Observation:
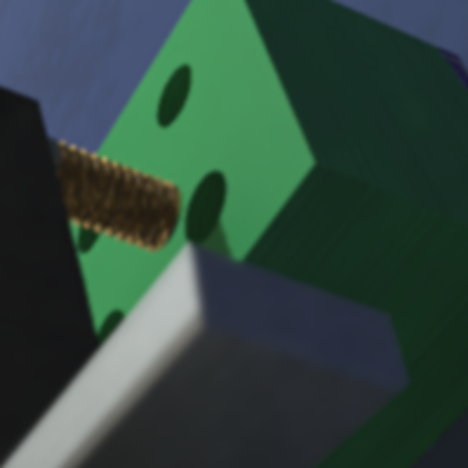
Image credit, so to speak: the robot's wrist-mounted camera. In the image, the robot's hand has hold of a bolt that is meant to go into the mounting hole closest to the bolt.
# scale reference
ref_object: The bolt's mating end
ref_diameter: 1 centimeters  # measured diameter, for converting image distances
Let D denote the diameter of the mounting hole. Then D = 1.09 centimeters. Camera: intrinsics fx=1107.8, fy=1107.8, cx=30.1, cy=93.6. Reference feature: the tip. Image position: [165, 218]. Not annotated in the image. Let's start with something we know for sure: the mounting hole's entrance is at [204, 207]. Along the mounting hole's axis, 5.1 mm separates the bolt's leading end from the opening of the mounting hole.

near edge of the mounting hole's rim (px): [221, 213]
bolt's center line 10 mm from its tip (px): [100, 194]
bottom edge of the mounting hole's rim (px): [191, 244]
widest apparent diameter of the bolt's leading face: 71 px
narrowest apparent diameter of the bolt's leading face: 29 px
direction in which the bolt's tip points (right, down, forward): [0.90, 0.35, 0.26]
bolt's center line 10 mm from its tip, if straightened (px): [100, 194]
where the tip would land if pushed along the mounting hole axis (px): [197, 230]
